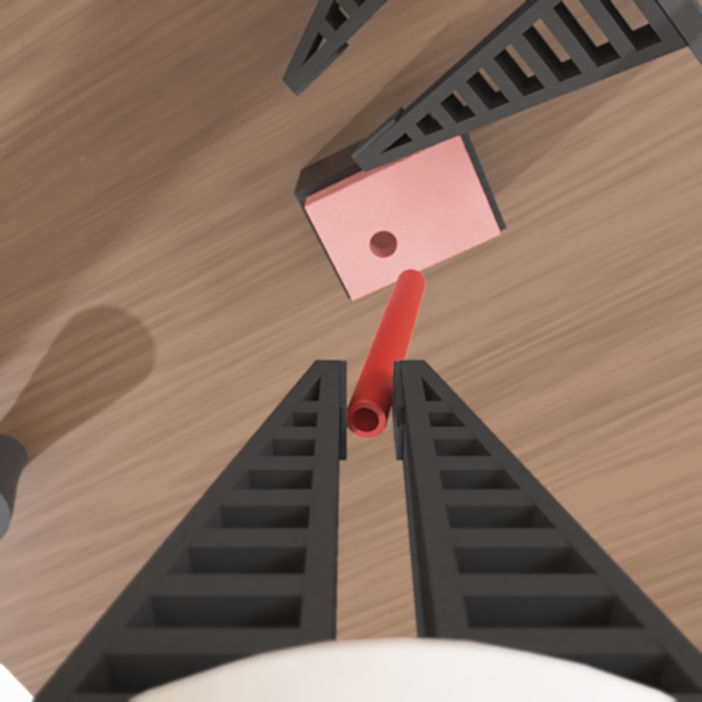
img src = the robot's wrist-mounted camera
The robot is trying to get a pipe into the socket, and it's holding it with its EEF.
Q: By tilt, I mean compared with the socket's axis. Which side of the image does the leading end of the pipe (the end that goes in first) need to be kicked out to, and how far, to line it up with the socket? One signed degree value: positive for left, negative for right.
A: 10°
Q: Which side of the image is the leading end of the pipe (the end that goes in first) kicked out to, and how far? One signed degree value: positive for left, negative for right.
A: -10°
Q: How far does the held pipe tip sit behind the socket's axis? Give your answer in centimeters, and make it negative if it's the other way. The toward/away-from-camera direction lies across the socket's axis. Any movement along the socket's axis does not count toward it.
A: -0.05
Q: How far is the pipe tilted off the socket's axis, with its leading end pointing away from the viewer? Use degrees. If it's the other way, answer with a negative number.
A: 3
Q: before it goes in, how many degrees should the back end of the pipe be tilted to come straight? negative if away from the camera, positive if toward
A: -3°
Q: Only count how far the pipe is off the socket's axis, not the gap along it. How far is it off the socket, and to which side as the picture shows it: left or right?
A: 5.9 mm to the right
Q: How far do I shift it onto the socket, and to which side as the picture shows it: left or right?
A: 5.9 mm to the left
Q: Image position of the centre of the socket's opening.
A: (383, 244)
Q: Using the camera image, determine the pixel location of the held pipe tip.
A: (411, 282)
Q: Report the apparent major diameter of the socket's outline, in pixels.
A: 29 px
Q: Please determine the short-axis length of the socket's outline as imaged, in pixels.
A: 27 px
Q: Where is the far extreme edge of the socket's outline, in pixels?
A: (385, 257)
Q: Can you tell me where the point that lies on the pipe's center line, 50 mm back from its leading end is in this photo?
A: (384, 362)
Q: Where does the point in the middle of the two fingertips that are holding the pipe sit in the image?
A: (369, 385)
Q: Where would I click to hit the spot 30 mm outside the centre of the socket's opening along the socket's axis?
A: (387, 277)
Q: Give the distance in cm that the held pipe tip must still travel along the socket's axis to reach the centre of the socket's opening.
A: 3.87 cm
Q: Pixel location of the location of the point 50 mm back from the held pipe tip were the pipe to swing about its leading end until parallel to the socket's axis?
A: (428, 367)
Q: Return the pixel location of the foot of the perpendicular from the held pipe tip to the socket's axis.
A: (388, 288)
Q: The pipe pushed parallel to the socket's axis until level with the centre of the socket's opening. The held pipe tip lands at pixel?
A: (402, 239)
